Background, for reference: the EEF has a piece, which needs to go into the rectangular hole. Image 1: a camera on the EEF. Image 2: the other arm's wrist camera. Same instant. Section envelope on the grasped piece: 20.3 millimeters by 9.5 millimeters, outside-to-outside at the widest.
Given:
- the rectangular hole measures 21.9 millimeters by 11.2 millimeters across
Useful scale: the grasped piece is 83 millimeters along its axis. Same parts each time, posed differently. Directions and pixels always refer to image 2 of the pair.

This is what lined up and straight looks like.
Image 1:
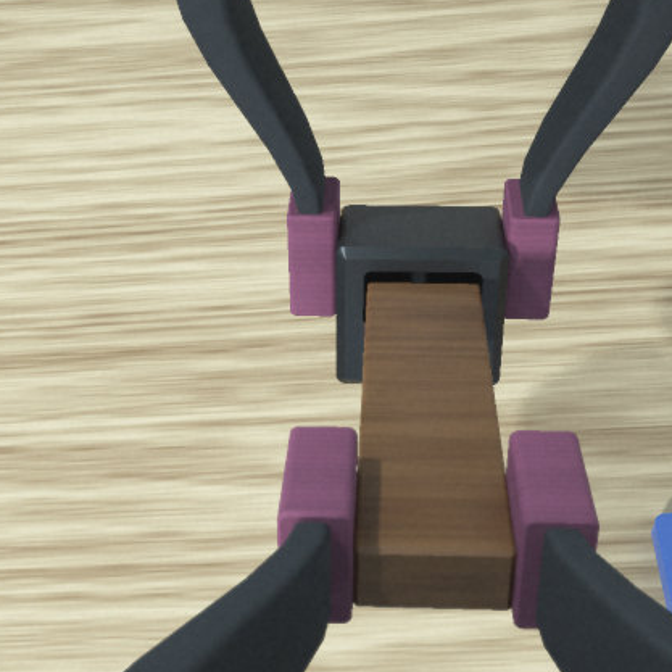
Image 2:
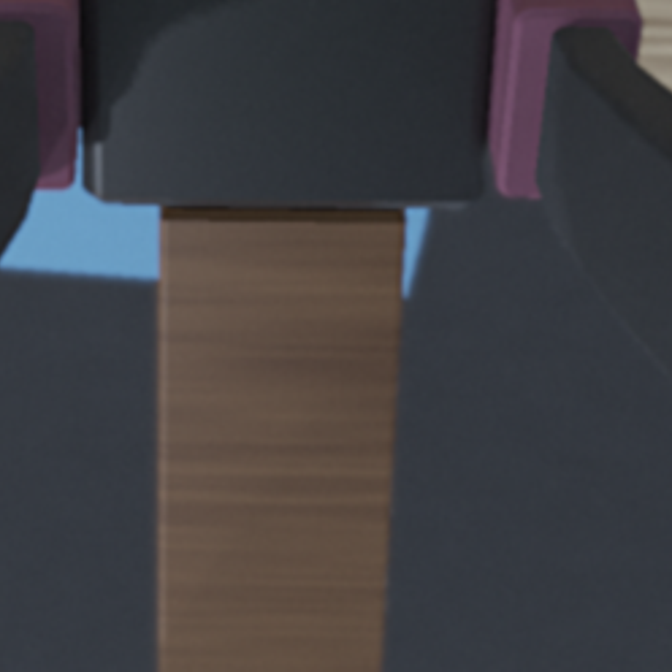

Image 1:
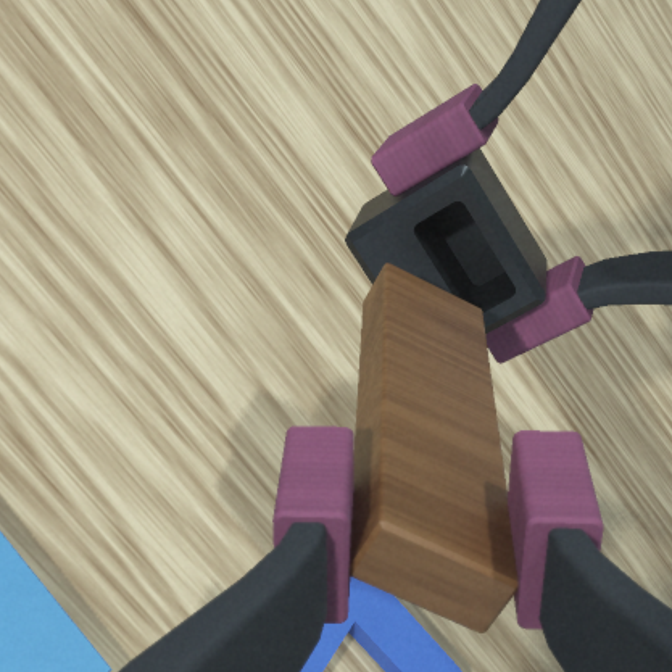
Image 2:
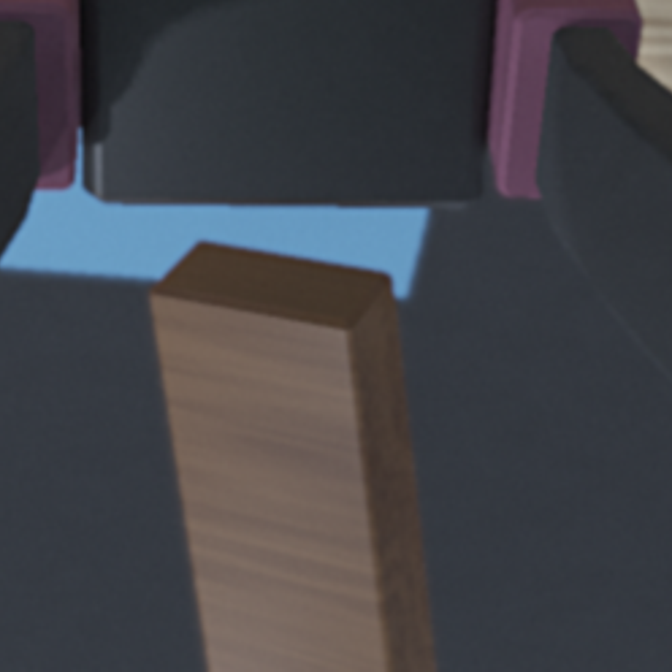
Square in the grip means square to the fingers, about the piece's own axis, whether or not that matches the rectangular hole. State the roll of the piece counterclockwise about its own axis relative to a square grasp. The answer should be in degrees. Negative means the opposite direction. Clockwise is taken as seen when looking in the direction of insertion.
-27.3
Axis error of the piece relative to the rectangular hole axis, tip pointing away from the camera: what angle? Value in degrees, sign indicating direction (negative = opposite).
+2.8
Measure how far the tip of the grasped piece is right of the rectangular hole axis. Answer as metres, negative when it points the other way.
-0.0008
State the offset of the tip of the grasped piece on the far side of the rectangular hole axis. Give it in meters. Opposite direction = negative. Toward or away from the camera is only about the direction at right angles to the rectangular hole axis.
+0.0073
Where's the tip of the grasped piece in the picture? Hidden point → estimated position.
(269, 277)
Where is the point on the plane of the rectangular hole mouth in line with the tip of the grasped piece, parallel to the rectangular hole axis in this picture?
(273, 112)

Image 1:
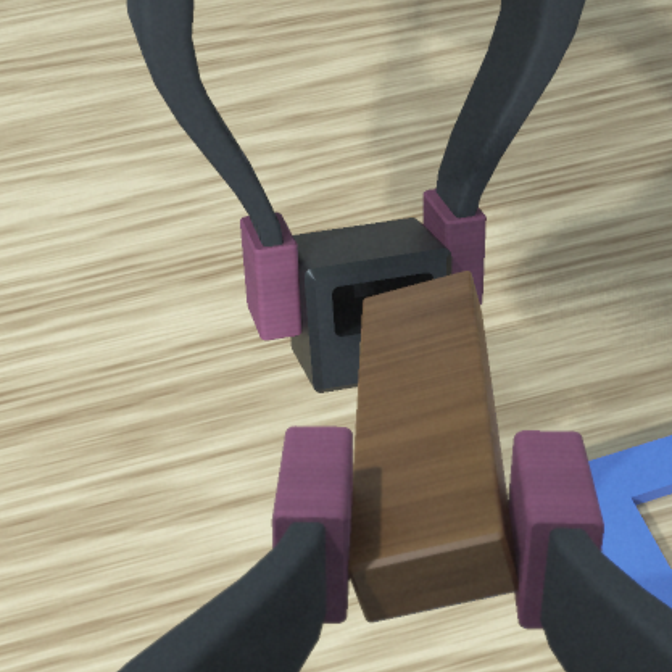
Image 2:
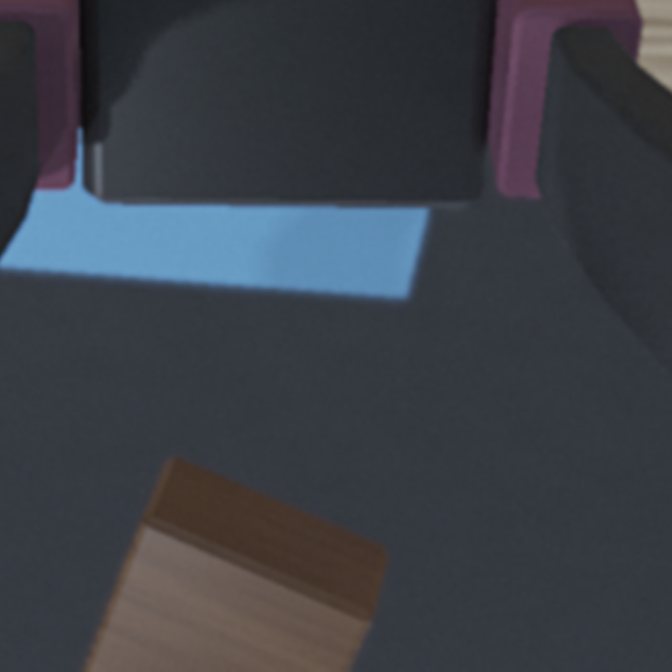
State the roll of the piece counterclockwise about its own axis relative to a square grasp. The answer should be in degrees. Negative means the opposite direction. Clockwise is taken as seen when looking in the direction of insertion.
+17.3
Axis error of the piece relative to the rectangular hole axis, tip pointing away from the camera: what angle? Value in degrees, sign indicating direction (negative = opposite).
-1.3
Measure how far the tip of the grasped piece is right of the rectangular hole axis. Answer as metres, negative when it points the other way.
-0.0002
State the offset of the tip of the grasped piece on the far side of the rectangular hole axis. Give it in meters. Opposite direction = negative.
-0.0110
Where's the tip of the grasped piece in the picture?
(269, 531)
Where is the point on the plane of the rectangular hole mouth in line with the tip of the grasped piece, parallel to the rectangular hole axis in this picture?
(277, 229)

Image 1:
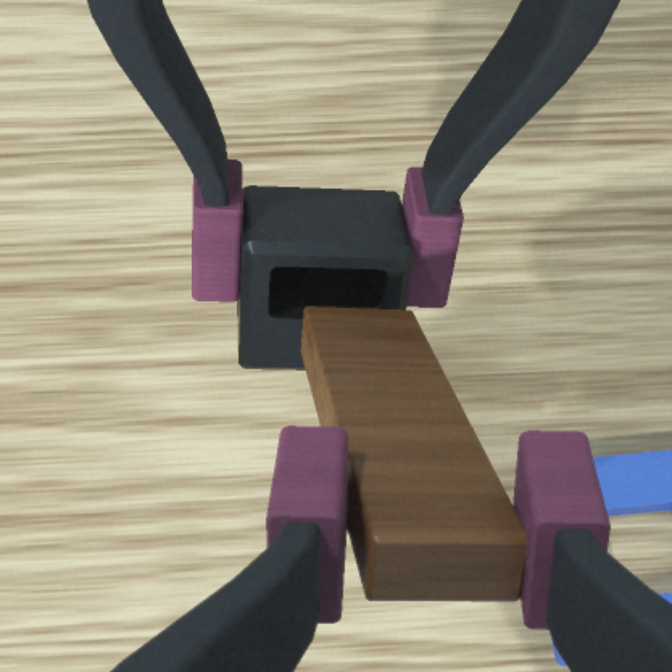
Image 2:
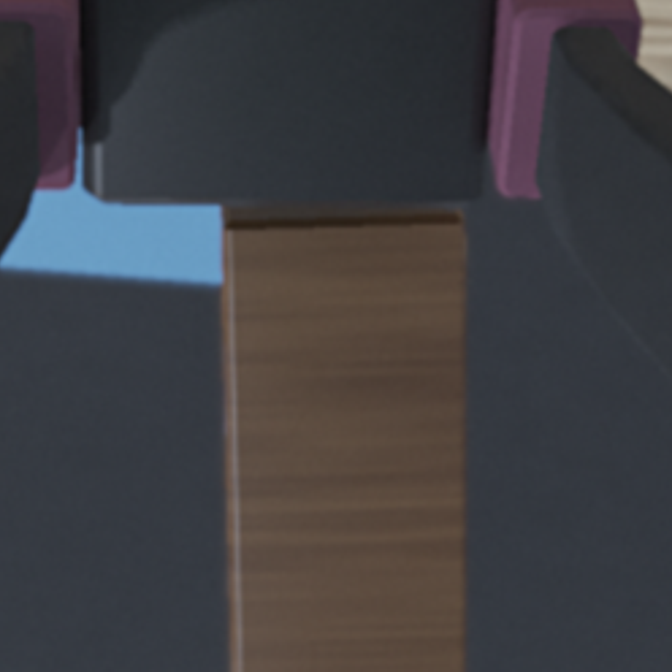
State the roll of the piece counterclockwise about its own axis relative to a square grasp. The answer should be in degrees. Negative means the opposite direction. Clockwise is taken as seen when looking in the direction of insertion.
-4.9
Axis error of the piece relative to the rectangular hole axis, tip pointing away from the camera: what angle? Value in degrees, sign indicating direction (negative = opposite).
+12.2
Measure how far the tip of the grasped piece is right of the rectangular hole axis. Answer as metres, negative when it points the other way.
+0.0049
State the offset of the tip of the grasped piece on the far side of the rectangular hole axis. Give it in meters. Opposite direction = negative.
+0.0041
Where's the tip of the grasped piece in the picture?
(339, 200)
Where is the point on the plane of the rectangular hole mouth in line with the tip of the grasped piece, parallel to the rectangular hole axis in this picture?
(342, 133)

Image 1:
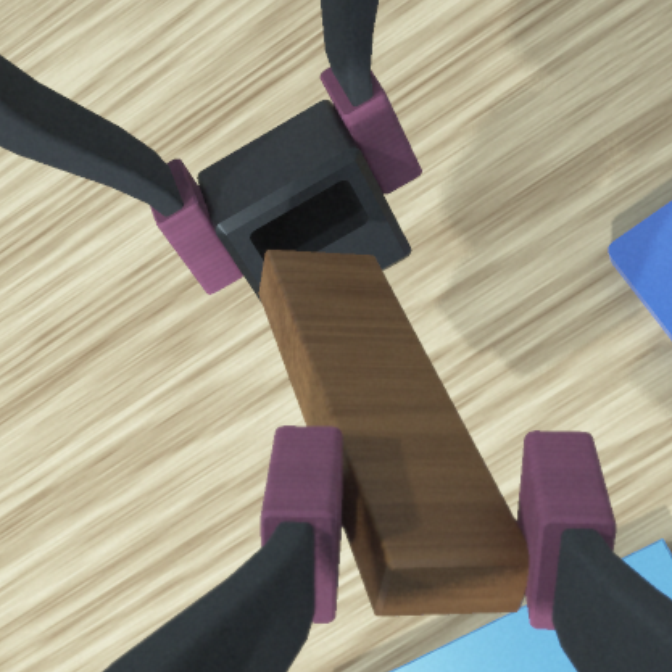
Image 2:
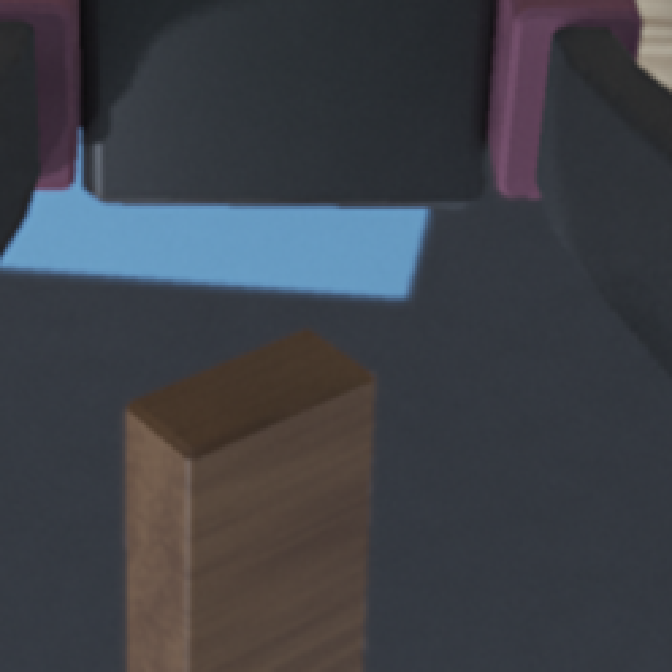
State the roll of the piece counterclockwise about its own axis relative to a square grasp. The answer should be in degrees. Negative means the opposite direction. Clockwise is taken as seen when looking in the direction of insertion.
-10.9
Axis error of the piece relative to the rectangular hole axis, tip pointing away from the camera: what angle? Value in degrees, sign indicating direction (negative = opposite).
+2.7
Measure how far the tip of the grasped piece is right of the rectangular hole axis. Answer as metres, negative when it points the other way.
-0.0020
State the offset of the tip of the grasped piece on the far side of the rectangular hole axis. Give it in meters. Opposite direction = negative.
-0.0036
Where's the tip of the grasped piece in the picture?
(252, 385)
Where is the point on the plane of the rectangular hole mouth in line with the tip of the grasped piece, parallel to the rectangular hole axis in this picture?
(256, 178)

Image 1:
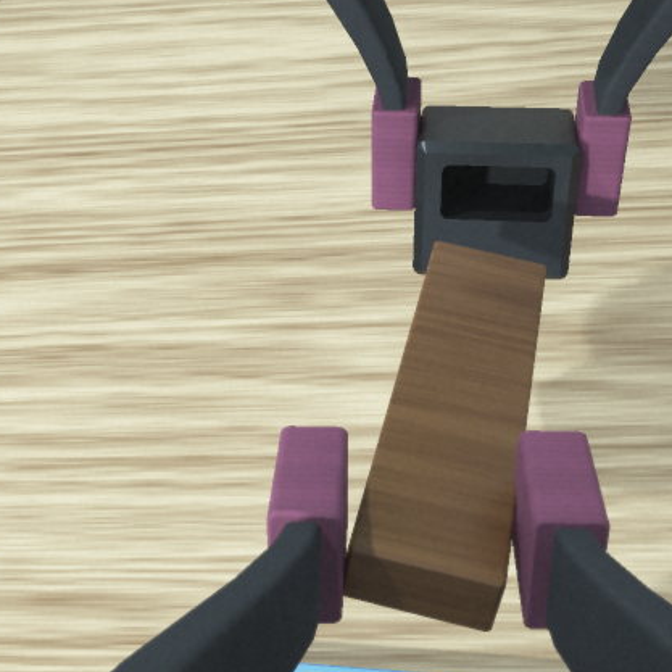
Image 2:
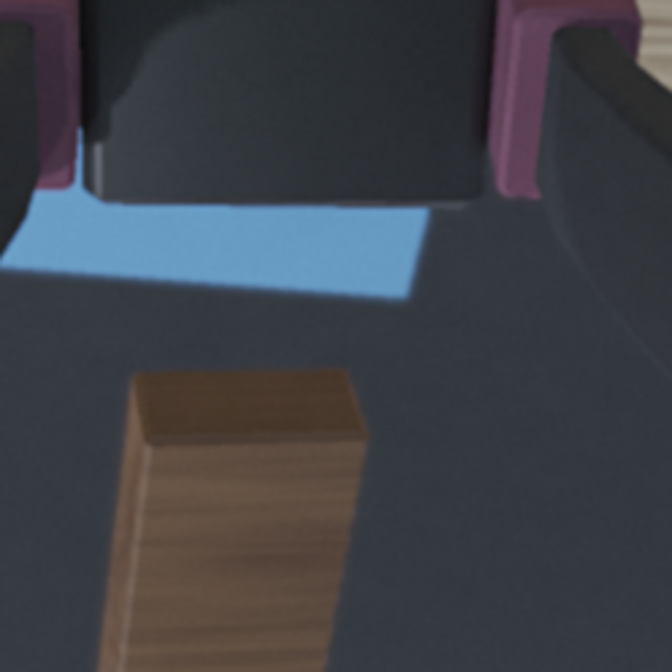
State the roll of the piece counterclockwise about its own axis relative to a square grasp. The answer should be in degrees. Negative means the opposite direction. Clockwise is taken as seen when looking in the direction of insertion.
-9.0
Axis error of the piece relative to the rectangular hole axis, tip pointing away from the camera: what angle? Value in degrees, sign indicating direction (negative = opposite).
-3.7
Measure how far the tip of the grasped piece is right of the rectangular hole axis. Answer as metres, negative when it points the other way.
-0.0022
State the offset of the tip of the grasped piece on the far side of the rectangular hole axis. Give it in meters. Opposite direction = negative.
+0.0041
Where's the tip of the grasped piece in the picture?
(249, 401)
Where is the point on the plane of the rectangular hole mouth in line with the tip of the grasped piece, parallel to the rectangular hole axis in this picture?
(255, 130)
